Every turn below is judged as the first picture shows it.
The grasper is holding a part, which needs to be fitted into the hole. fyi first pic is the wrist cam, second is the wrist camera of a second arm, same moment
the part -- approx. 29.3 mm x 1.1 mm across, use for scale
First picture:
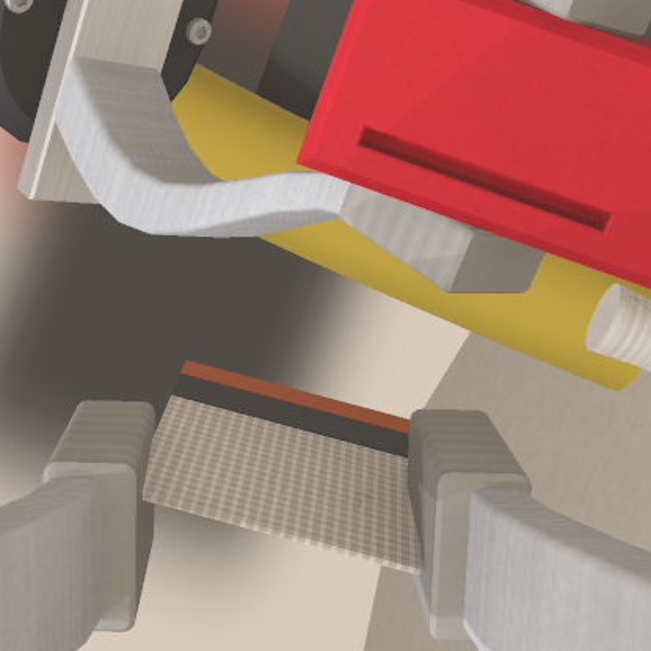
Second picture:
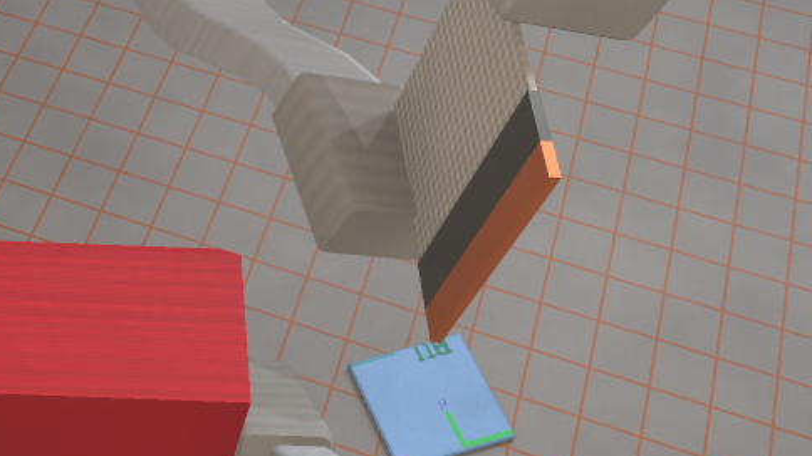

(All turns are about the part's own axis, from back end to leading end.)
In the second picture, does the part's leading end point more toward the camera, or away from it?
toward
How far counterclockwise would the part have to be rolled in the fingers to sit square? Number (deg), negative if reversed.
+12
